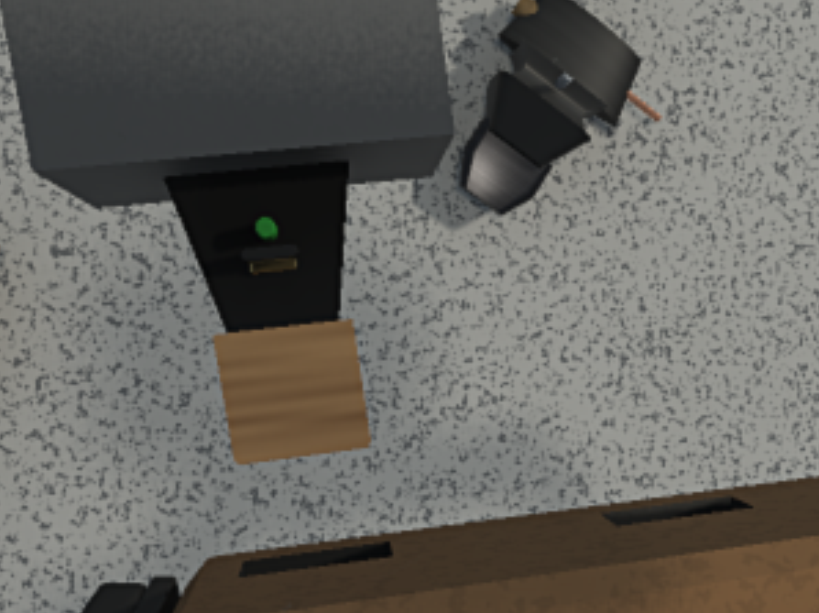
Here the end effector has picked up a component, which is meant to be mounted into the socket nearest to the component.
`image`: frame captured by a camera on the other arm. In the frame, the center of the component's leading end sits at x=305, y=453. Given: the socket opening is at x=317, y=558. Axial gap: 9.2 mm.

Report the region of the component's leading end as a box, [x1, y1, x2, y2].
[238, 443, 368, 465]
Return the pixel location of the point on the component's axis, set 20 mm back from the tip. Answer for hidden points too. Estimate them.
x=267, y=218
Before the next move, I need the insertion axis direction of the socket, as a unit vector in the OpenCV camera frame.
[0.09, 0.97, 0.21]
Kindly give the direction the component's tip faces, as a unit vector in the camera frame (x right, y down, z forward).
[0.12, 0.98, 0.18]
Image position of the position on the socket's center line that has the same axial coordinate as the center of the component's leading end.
x=301, y=455
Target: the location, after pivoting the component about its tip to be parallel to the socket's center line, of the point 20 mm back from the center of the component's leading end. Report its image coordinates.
x=270, y=217
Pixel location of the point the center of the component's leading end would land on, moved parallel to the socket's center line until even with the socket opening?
x=319, y=556
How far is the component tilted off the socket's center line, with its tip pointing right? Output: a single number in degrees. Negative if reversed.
0.8
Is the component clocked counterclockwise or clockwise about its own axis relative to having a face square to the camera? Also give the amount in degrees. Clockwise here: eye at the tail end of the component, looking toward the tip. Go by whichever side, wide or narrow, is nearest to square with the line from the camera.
Clockwise, 2.1 degrees
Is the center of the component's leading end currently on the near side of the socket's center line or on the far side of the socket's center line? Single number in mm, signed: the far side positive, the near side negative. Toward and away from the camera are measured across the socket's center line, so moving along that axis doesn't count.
1
